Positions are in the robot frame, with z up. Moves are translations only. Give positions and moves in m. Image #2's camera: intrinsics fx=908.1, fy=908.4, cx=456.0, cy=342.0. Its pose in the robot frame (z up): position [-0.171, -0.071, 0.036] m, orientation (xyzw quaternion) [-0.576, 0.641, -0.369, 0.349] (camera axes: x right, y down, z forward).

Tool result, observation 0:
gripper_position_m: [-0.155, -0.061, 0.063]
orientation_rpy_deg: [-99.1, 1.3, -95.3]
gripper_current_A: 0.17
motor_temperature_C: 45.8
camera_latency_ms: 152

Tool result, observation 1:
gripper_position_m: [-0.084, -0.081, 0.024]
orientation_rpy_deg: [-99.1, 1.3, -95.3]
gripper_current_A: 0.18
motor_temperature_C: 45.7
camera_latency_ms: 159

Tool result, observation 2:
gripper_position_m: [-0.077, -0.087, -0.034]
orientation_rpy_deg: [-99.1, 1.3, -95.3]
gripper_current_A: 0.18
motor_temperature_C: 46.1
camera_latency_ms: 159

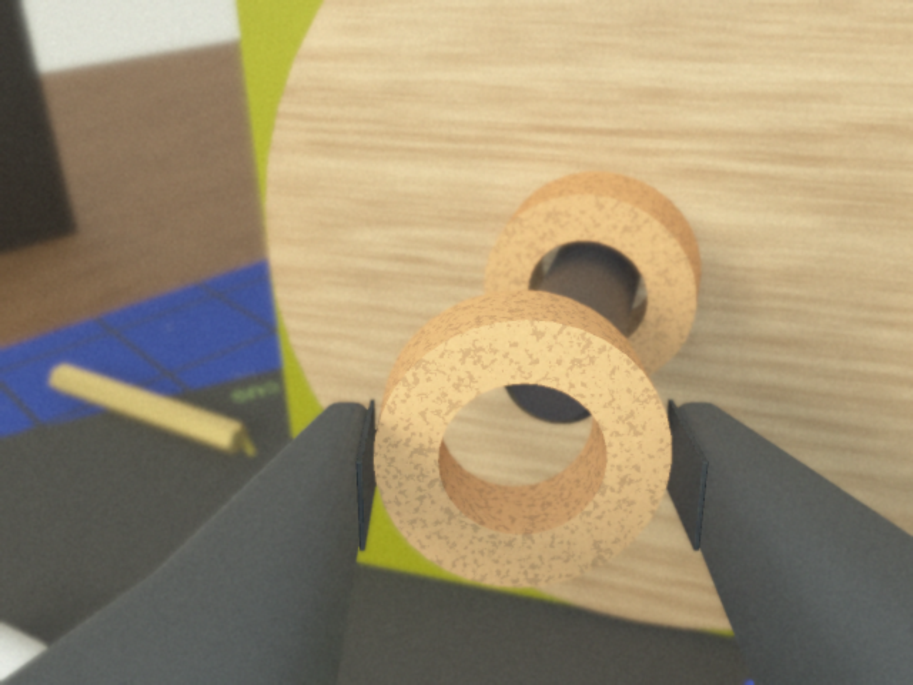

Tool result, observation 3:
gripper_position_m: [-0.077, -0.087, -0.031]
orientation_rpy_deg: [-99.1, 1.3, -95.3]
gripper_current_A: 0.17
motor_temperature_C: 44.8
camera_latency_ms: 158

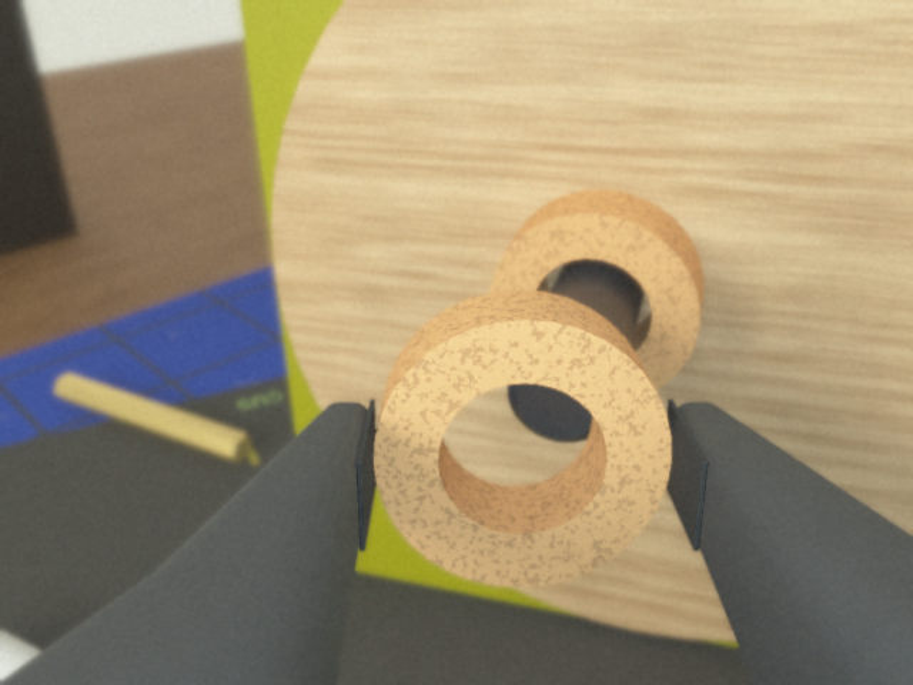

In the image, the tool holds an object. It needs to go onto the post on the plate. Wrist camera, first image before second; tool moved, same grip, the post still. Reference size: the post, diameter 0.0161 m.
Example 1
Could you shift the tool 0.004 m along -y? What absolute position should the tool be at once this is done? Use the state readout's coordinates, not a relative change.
[-0.077, -0.091, -0.031]

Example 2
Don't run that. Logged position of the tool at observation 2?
[-0.077, -0.087, -0.034]
